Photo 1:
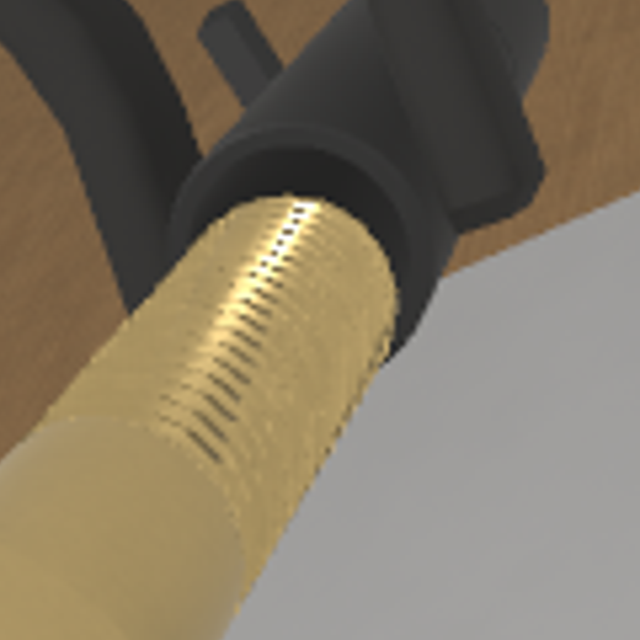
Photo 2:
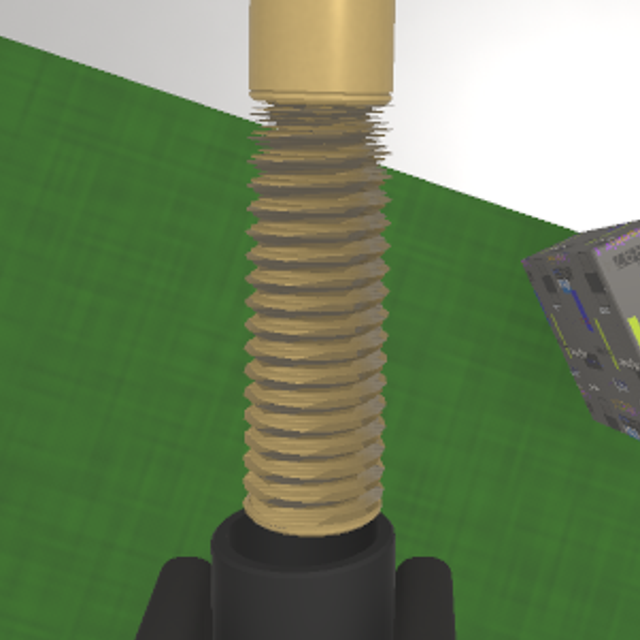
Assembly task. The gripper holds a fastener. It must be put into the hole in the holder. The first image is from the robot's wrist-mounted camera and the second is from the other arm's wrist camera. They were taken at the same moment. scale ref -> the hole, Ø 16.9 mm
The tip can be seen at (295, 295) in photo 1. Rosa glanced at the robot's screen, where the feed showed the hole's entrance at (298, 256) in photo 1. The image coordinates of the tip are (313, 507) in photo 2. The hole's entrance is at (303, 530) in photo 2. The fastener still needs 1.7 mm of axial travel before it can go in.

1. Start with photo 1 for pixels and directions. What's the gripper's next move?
Move the fastener 2.5 mm toward the top of the picture. Then slide it straight in.
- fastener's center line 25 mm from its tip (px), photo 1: (208, 415)
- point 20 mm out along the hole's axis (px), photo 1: (239, 344)
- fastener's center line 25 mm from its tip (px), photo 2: (317, 289)
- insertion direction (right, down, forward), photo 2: [0.00, 0.99, 0.10]
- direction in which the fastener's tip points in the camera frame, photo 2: [-0.03, 0.99, 0.11]
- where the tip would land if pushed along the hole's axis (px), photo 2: (313, 521)
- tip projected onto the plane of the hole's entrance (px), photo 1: (299, 289)
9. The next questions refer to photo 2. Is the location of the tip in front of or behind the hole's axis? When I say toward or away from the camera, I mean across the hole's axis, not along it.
behind
